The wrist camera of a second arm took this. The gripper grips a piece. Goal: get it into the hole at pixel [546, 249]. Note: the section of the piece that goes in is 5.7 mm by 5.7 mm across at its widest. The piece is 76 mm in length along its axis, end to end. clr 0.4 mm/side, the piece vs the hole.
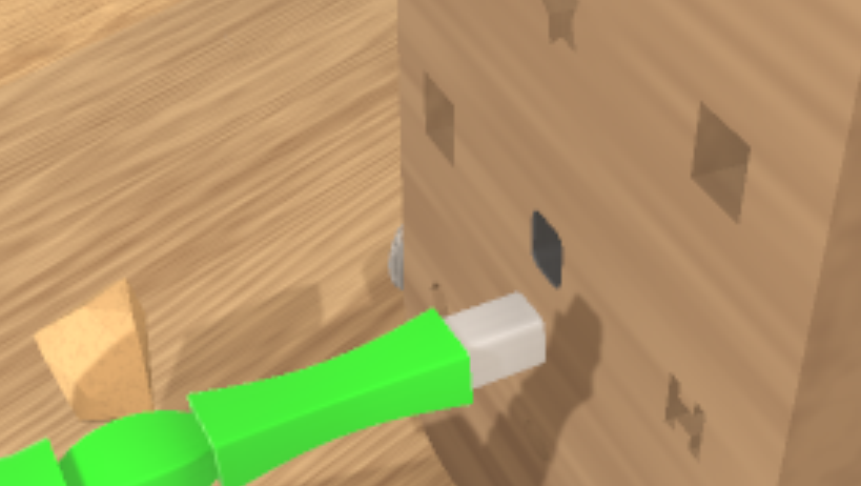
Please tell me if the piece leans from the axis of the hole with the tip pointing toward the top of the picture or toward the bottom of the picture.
Up
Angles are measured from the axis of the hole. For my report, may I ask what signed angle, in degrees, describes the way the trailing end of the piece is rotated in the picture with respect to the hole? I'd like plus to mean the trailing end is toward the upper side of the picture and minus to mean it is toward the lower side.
-4°
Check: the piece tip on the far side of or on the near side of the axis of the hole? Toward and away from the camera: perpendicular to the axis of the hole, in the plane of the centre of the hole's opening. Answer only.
Near side
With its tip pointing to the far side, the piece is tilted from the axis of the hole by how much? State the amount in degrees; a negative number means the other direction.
-2
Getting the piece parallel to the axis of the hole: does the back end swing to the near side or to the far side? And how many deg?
Near side, 2°
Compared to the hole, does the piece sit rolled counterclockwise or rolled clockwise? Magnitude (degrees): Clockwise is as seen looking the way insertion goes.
Counterclockwise, 2°
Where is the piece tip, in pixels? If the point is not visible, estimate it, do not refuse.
(531, 326)
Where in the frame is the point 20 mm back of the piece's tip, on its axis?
(334, 398)
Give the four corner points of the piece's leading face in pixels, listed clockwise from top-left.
(516, 286), (544, 319), (547, 366), (519, 333)
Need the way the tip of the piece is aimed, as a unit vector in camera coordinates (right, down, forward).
[0.90, -0.33, 0.27]
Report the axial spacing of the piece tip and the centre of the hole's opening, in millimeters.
7.5 mm
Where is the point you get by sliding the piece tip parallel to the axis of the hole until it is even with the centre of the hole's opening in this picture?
(602, 306)
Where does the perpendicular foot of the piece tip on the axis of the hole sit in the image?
(479, 267)
